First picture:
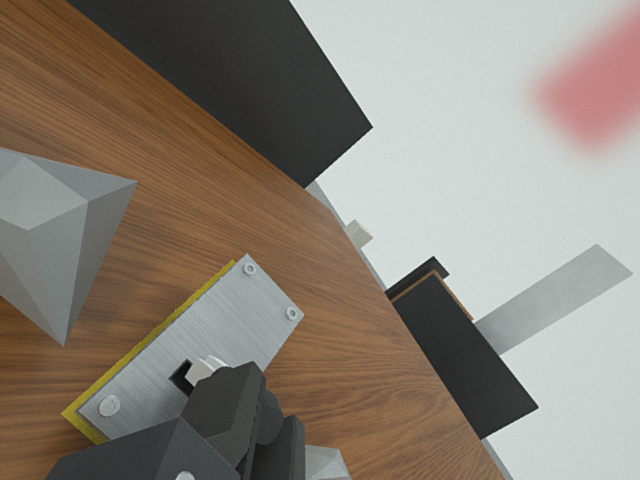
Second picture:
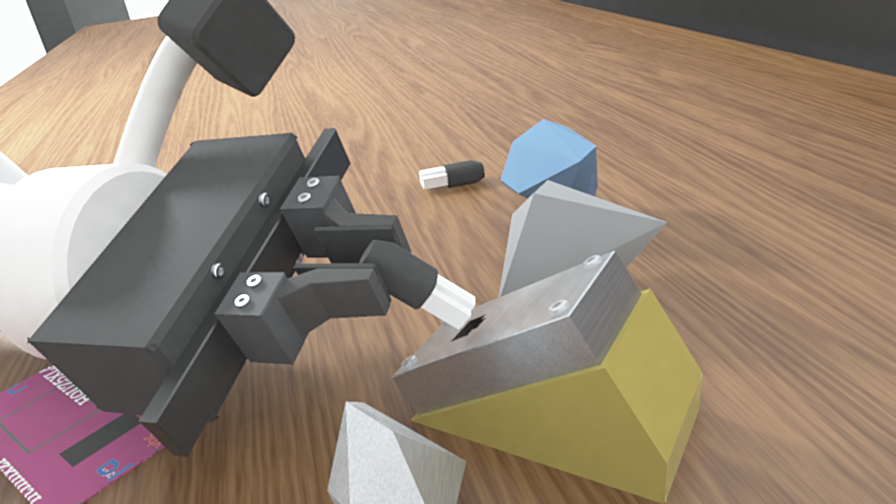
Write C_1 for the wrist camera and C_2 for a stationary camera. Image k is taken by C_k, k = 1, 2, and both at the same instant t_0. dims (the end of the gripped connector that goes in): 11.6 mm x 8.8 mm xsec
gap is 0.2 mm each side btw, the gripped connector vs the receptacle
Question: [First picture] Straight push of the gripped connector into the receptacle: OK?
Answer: Not yet. Swing the gripped connector's tail end 25 deg up in the image, pivoting on its tip. Roll it 20 deg clockwise, as seen from its tail end. Move the gripped connector 0.15 cm down in the image and 0.29 cm closer to the camera. Then push it straight in.
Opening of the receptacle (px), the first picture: x=191, y=381
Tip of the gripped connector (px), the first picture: x=205, y=372
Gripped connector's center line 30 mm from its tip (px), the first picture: x=249, y=411
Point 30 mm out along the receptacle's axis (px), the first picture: x=225, y=372
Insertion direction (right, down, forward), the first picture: [-0.58, 0.39, 0.71]
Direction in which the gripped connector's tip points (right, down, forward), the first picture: [-0.66, -0.03, 0.75]
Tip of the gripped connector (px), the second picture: x=465, y=312
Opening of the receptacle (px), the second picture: x=468, y=327
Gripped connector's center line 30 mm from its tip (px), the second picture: x=388, y=266
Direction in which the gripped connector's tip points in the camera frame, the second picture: [0.83, 0.51, 0.24]
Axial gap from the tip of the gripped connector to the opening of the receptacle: 0.54 cm
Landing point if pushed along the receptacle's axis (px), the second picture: x=474, y=326
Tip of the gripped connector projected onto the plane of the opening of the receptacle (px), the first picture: x=199, y=374

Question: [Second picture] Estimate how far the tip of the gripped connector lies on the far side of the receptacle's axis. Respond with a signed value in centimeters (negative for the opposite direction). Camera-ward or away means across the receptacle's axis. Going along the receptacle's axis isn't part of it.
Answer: -0.26

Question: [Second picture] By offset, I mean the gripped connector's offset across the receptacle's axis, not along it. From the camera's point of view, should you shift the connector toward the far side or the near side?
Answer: The far side
